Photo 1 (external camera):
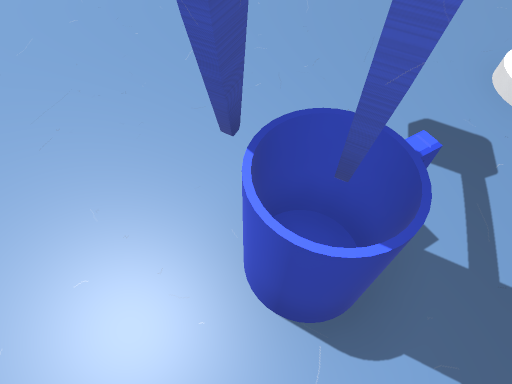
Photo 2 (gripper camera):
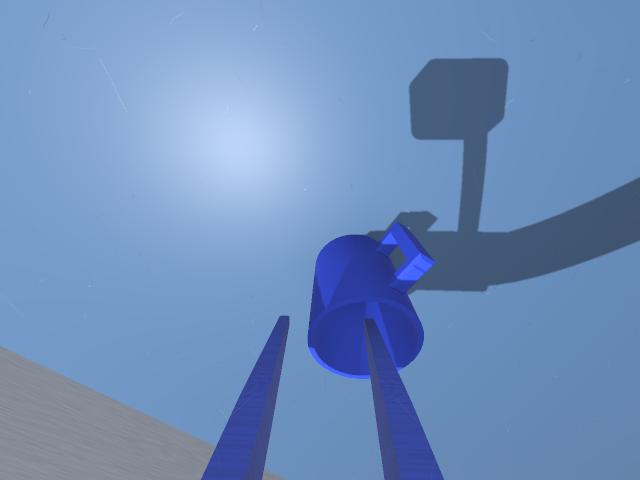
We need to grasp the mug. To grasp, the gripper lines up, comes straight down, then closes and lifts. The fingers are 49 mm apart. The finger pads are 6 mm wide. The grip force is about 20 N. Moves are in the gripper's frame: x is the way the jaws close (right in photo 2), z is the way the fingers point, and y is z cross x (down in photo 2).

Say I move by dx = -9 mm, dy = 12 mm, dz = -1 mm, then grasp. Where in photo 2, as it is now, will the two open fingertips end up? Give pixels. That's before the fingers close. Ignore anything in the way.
(276, 332) and (348, 334)

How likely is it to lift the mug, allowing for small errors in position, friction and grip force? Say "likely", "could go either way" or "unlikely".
likely

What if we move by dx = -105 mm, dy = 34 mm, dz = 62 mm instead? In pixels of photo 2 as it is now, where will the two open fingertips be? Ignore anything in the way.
(196, 294) and (245, 296)

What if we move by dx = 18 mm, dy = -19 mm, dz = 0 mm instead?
(315, 296) and (394, 298)

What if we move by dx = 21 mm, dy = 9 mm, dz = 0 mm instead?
(321, 330) and (394, 332)

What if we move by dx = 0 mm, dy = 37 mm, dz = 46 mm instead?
(299, 312) and (353, 313)
